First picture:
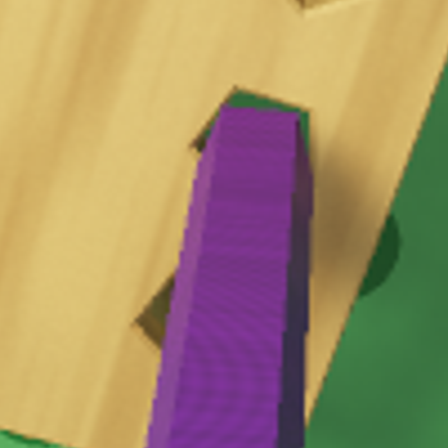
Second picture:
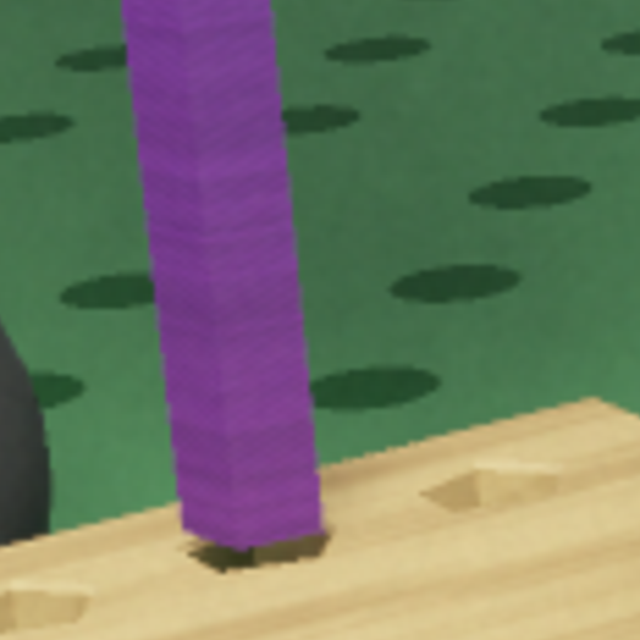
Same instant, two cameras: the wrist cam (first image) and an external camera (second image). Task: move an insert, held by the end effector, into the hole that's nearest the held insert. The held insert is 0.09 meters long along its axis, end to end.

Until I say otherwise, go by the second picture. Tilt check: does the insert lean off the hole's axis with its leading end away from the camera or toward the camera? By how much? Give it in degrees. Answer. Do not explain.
1° away
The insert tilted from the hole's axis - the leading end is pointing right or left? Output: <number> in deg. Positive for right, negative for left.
-1
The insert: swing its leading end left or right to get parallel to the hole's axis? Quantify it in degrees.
1° right
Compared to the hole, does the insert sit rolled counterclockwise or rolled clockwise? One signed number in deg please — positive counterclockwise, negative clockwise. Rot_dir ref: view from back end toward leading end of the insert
13
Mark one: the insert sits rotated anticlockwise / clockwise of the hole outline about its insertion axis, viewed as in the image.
anticlockwise
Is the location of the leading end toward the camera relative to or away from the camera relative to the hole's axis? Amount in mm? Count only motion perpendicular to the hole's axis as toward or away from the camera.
0.1 mm toward
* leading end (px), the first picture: (256, 156)
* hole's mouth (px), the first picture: (258, 149)
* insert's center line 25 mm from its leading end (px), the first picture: (244, 266)
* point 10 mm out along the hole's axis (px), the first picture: (255, 188)
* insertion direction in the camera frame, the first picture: [0.00, -0.46, 0.89]
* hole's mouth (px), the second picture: (260, 543)
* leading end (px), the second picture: (258, 523)
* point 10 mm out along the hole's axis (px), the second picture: (246, 431)
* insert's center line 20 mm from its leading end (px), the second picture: (234, 296)
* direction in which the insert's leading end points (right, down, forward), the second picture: [0.05, 0.91, 0.42]
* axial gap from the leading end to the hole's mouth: 1.9 mm
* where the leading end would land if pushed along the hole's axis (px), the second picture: (261, 544)
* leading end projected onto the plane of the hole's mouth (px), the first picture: (256, 148)
